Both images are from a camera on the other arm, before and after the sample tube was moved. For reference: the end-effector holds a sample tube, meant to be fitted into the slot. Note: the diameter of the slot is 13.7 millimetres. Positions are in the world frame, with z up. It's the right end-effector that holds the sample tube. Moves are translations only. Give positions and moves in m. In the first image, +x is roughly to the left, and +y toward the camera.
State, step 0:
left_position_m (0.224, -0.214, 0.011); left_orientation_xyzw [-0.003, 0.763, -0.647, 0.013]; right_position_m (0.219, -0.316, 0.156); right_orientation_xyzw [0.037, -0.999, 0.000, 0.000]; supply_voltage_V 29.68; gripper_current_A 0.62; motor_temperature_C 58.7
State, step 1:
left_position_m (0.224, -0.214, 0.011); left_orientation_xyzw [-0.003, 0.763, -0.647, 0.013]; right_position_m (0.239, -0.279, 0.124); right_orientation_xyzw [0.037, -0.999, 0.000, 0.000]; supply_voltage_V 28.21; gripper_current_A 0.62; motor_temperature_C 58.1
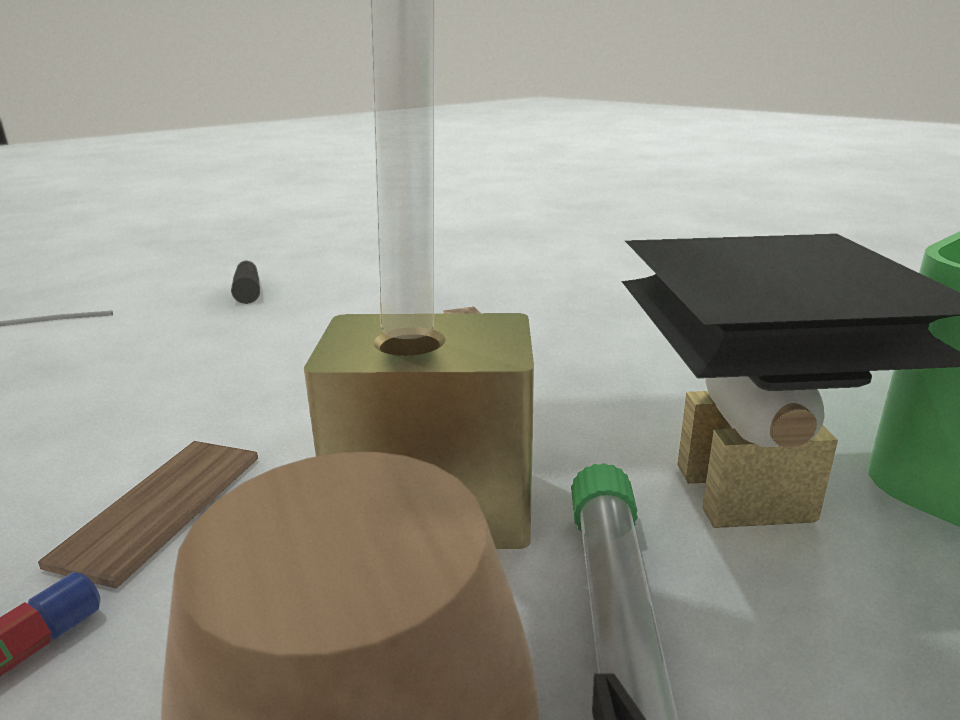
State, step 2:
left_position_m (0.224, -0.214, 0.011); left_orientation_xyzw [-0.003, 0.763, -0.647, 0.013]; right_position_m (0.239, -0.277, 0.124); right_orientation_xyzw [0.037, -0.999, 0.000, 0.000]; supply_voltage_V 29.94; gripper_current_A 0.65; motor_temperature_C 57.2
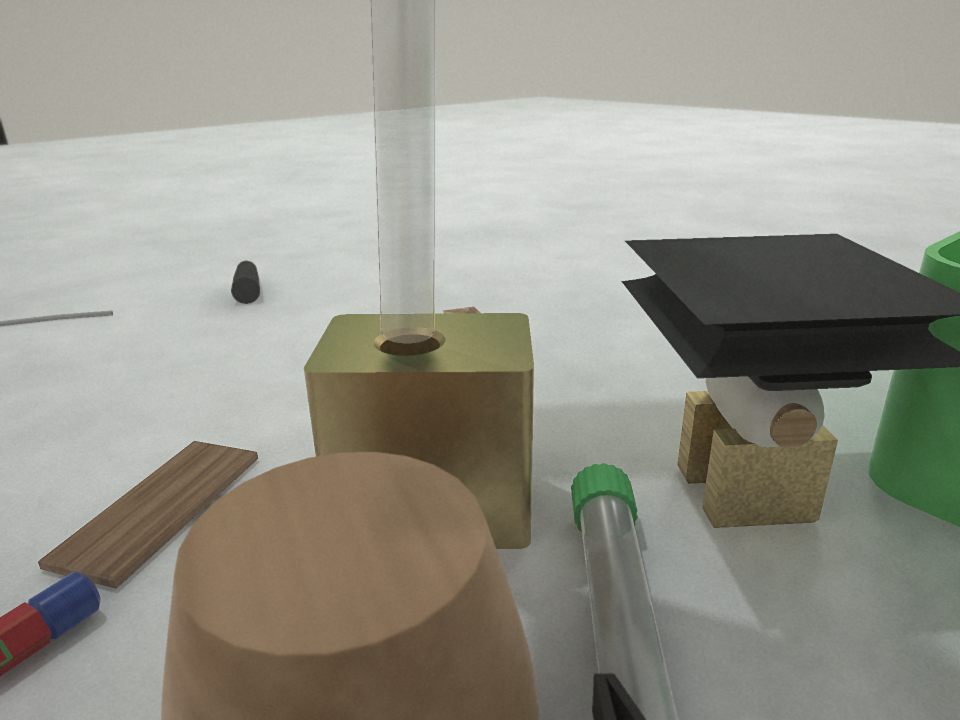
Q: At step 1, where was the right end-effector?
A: (0.239, -0.279, 0.124)
